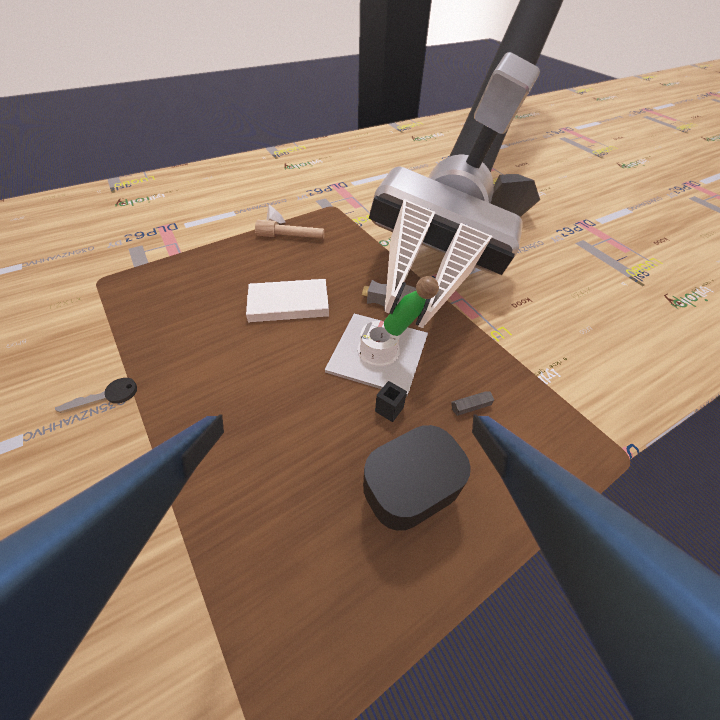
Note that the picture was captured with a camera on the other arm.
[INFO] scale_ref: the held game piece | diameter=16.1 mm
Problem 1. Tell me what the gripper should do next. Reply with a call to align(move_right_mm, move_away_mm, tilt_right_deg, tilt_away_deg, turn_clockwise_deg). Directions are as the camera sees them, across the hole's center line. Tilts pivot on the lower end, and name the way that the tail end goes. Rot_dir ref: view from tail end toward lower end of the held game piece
align(-9.2, 3.0, -24, 5, 0)
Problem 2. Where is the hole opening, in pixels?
[380, 334]
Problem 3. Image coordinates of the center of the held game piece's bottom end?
[393, 326]
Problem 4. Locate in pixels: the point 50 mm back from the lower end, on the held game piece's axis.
[430, 283]
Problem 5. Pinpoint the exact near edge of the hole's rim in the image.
[379, 342]
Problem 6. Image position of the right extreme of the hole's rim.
[390, 335]
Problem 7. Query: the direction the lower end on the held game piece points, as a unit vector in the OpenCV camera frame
[-0.41, 0.48, 0.78]
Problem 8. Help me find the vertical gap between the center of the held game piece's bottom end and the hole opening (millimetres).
13 mm
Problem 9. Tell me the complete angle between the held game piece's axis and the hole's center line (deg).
24 deg
